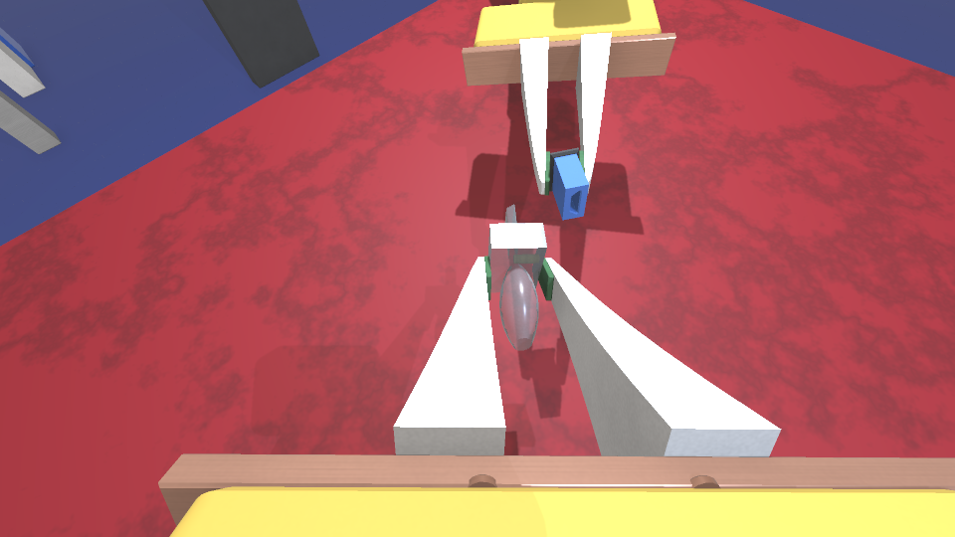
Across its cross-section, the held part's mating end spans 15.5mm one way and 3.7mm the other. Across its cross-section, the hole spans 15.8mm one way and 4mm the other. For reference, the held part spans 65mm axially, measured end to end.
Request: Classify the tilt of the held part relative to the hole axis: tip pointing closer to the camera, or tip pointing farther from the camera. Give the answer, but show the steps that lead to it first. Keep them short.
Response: Tip at (509, 215)
50 mm back along its center line: (519, 308)
If it were straight, that would be at (531, 308)
The difference has a component of 2.3 px closer to the camera
At about 1.09 px/mm, that's 2.3 / 1.09 = 2.1 mm
Its back end leans asin(2.1 / 50) = 2° that way, so its tip points farther from the camera
Answer: Farther
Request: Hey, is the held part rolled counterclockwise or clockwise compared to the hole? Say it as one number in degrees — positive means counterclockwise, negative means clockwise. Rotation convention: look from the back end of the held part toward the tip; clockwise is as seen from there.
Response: -8
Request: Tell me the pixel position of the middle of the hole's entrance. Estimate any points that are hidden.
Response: (575, 203)
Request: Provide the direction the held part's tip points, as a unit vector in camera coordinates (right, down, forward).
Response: [-0.03, -0.84, 0.54]
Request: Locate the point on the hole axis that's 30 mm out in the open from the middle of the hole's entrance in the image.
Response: (594, 254)
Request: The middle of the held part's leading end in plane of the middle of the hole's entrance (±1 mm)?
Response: Yes
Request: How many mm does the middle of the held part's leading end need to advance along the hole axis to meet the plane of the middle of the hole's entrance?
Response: 0.3 mm
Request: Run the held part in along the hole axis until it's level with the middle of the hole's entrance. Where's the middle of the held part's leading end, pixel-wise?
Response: (509, 214)
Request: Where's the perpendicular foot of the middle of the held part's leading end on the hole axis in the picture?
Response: (575, 203)
